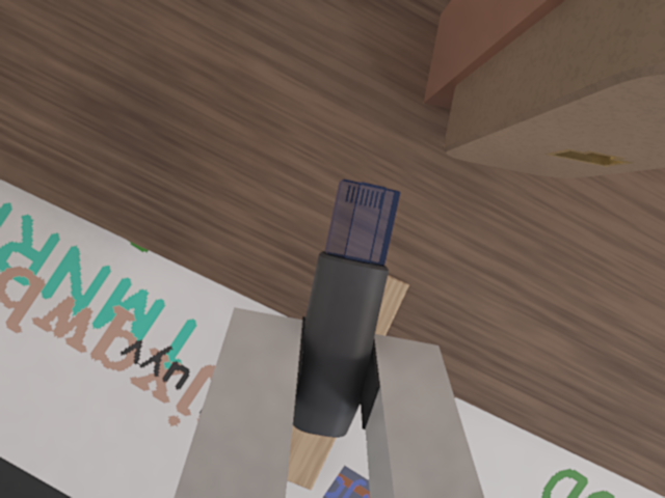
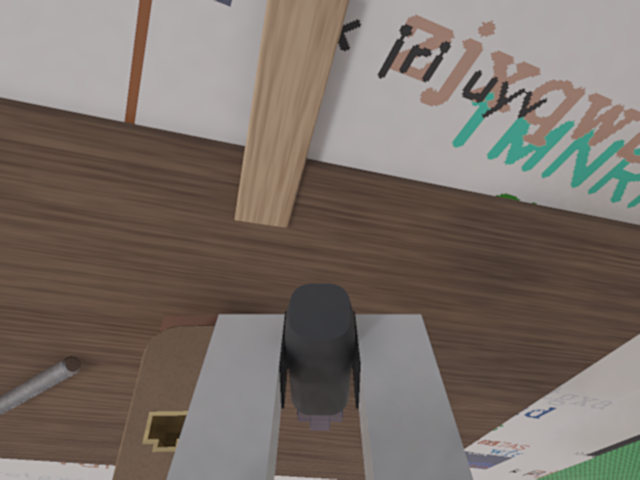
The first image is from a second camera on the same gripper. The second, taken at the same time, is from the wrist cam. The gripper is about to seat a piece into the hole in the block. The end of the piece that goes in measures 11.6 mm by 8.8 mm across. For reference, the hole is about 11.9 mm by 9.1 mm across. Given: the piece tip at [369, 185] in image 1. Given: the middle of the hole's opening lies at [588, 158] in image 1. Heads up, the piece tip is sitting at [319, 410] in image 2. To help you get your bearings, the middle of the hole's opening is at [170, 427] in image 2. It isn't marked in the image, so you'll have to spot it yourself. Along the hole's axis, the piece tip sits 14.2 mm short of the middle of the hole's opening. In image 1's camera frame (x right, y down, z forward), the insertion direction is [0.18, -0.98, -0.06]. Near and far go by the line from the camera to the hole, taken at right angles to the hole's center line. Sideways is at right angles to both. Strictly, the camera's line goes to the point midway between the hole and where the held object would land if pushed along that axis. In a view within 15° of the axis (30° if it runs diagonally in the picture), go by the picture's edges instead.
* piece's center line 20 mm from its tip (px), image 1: [348, 283]
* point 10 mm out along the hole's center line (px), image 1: [577, 205]
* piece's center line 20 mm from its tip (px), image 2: [319, 377]
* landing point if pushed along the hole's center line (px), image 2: [321, 428]
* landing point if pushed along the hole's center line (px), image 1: [382, 114]

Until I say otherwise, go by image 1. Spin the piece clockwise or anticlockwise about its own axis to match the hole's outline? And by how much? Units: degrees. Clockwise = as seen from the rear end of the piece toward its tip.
1° anticlockwise

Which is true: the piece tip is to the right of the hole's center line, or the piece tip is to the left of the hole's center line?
left

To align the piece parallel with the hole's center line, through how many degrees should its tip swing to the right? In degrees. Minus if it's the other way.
-1

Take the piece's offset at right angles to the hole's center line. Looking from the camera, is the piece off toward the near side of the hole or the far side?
Near side

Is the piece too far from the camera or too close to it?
Too close to the camera, by 16 mm.
